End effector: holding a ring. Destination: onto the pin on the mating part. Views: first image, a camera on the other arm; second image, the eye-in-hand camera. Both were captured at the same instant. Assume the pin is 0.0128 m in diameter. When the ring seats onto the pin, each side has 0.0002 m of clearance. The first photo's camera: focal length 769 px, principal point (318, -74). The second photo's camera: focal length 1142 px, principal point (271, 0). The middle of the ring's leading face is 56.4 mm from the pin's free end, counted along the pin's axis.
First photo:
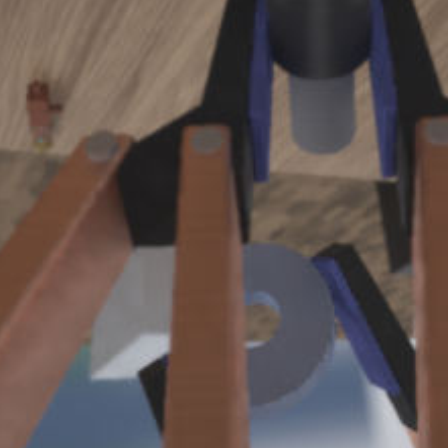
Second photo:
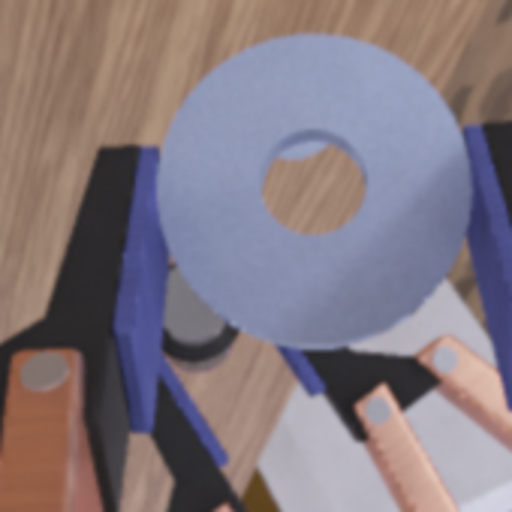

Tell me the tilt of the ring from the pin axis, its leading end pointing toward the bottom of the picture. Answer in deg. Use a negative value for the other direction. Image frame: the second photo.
3.6

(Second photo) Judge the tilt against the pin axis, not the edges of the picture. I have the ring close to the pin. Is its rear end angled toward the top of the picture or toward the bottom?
Top

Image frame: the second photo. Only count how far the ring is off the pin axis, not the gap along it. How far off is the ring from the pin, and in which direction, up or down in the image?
9 mm up

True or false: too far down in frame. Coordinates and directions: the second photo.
False

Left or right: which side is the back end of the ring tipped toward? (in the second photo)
Left

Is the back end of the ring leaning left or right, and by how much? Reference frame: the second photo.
Left, 6.1°
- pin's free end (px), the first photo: (323, 131)
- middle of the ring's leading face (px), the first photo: (252, 318)
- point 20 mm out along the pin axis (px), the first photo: (325, 201)
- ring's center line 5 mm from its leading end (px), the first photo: (255, 329)
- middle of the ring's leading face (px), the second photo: (313, 192)
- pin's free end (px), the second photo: (193, 301)
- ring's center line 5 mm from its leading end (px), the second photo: (313, 182)
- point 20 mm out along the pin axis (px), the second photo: (192, 290)
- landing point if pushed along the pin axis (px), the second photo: (284, 246)
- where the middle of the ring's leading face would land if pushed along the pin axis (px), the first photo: (232, 139)
